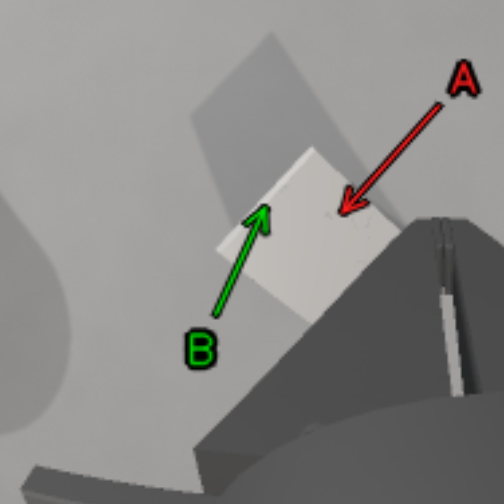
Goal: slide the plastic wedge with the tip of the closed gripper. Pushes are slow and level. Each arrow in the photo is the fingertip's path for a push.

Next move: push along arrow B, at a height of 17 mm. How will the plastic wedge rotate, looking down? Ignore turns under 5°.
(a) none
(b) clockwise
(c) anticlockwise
b
